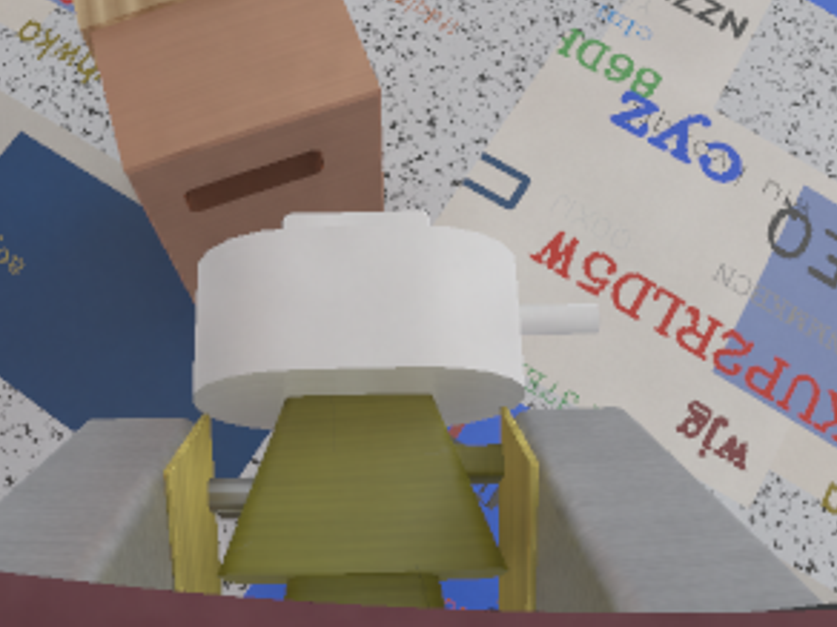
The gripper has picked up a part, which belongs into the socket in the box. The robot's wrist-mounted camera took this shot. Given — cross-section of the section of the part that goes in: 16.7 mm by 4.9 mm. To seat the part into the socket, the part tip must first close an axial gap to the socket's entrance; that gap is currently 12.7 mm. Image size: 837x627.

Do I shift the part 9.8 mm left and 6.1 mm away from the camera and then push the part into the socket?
No. Tilt the part's rear end 18° right, pivoting on its leading end. Then make that move, and push it straight in.
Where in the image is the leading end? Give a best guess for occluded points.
(356, 221)
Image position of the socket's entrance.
(255, 181)
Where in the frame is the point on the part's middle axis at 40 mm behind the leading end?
(363, 576)
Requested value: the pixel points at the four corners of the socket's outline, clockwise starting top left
(181, 192), (321, 147), (325, 171), (191, 214)
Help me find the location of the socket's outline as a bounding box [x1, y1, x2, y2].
[181, 147, 325, 214]
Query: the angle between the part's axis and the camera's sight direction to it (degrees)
65°
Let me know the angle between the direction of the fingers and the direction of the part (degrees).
62°
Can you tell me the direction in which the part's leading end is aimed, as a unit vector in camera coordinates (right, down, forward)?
[-0.03, -0.94, 0.34]
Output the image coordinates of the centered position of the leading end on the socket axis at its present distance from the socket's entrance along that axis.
(284, 269)
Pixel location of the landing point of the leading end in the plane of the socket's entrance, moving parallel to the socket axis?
(322, 131)
